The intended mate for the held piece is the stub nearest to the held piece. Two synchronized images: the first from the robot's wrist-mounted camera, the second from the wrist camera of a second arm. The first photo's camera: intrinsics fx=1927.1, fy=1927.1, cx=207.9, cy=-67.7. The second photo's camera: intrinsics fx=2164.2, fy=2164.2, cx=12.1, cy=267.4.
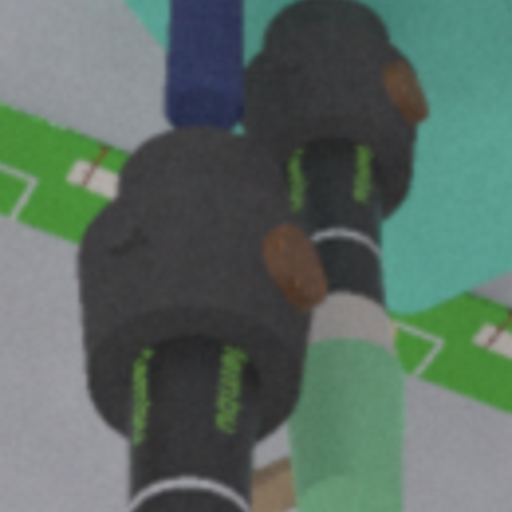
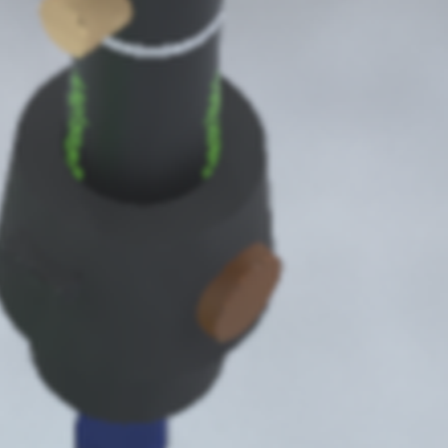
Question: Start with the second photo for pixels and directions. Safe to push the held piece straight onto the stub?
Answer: Yes. It's lined up and straight, so guide it straight on.
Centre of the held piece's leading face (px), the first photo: (200, 189)
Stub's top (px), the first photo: (203, 113)
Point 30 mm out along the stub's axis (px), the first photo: (194, 377)
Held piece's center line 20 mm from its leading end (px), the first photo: (194, 374)
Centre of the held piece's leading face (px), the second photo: (127, 343)
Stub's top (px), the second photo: (122, 421)
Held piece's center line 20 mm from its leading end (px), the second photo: (139, 152)
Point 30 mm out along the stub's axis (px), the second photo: (140, 149)
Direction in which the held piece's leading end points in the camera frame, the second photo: [0.00, 0.60, 0.80]
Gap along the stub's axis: 9.7 mm
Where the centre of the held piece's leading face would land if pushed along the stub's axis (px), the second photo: (122, 421)
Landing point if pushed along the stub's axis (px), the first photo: (203, 113)
